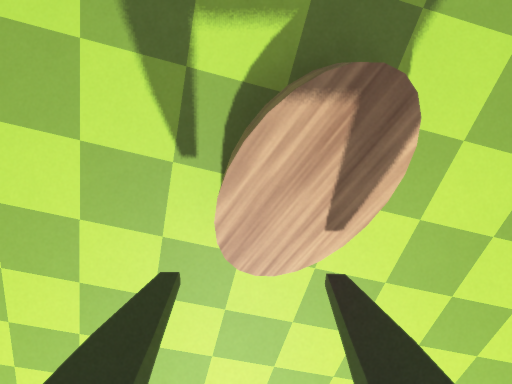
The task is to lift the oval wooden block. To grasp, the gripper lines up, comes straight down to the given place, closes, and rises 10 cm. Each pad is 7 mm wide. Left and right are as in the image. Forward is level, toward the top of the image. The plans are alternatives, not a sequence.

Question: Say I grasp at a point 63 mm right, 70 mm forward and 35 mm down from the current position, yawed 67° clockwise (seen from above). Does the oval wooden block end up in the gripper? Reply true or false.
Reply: false

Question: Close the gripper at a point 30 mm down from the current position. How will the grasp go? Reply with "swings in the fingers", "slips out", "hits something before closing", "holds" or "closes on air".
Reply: hits something before closing
